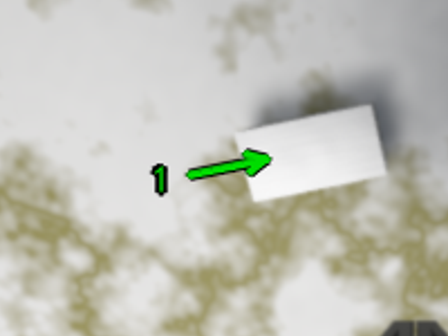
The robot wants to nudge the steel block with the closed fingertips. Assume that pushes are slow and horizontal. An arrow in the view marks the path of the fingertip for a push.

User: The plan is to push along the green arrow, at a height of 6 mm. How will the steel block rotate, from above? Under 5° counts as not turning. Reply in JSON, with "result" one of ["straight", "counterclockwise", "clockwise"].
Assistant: {"result": "straight"}
